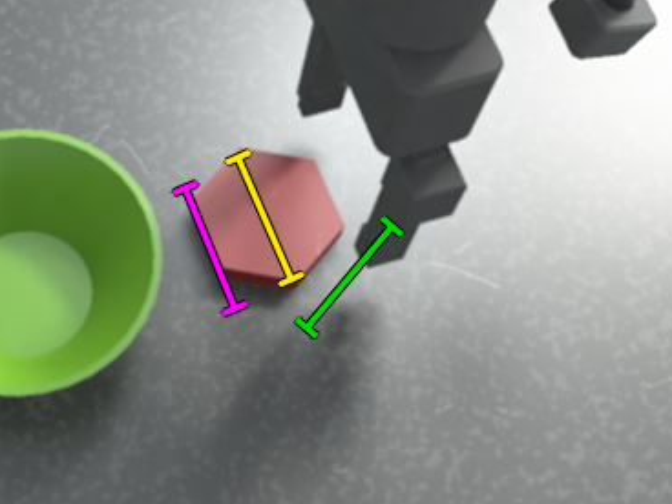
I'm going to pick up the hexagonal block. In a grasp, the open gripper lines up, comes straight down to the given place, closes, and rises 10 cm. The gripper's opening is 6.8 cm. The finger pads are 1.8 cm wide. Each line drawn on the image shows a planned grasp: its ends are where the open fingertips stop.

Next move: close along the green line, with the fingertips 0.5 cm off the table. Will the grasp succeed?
No
